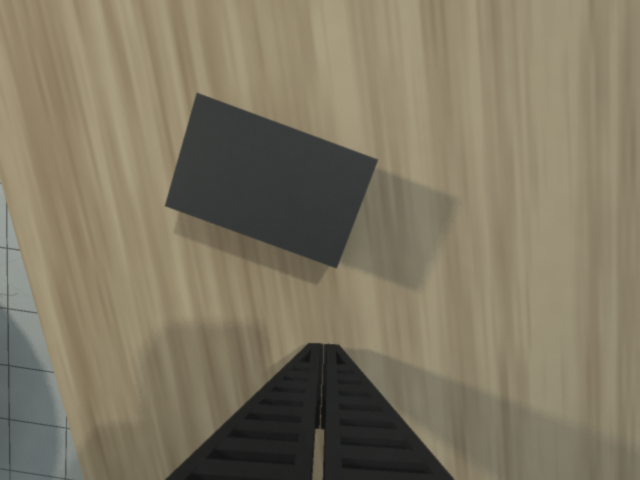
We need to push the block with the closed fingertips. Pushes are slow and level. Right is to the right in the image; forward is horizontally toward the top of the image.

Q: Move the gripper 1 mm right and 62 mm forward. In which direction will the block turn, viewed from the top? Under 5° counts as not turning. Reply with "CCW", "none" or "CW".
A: CCW

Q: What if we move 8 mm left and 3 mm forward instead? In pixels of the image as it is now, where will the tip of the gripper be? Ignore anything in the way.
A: (303, 347)
